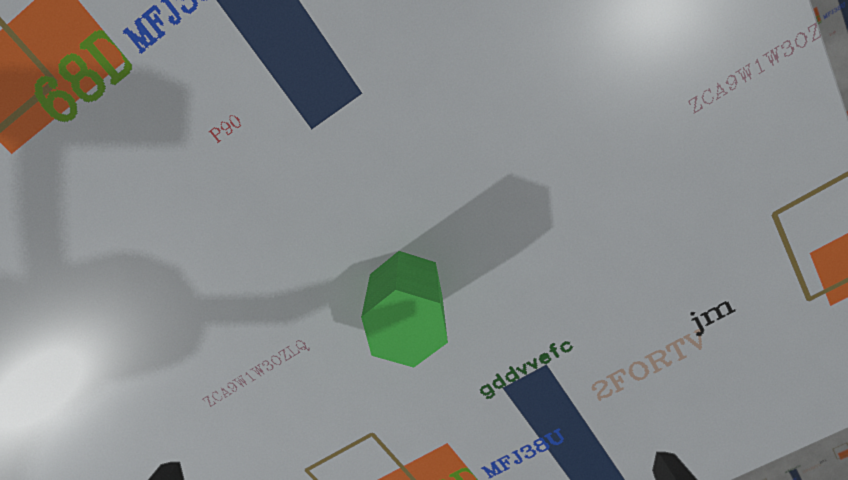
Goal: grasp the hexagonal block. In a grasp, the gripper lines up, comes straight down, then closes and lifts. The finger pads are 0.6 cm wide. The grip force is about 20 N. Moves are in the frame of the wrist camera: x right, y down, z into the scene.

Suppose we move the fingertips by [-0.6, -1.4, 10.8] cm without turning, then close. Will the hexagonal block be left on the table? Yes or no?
No

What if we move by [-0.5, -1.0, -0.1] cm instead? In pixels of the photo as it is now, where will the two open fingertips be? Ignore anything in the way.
[155, 423] and [633, 414]

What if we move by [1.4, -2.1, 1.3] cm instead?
[271, 349] and [687, 342]
